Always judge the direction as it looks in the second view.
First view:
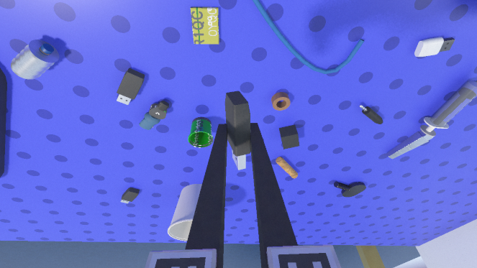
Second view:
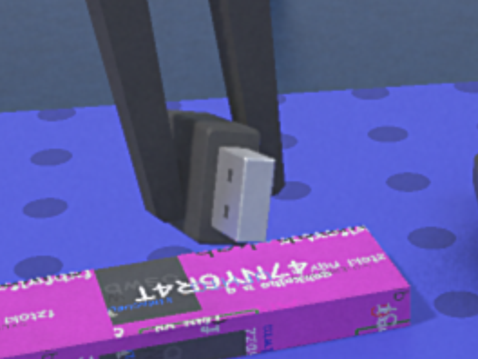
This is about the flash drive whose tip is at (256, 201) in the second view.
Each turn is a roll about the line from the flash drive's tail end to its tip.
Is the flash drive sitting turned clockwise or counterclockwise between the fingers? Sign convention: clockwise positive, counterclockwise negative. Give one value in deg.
17
